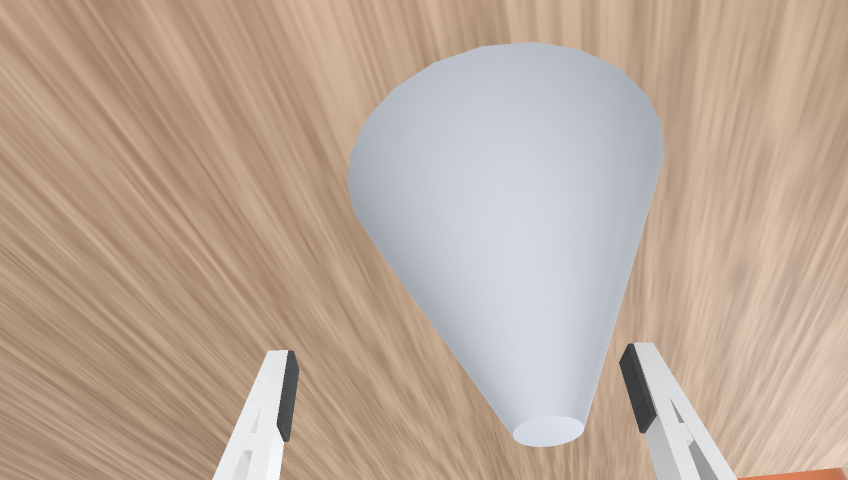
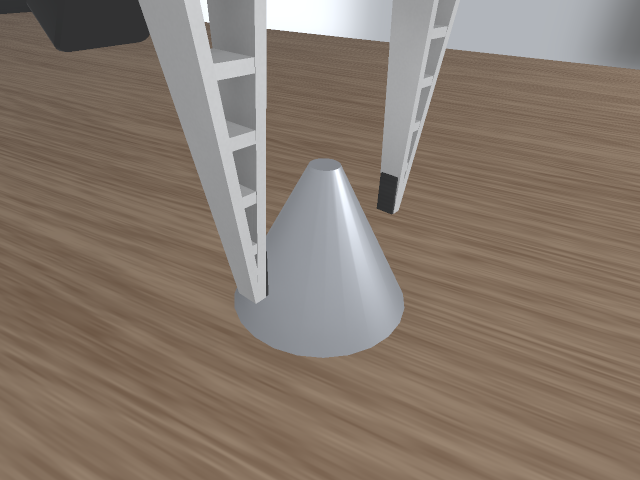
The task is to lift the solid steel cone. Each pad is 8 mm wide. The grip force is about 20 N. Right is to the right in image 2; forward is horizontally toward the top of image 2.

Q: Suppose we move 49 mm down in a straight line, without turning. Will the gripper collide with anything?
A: Yes.
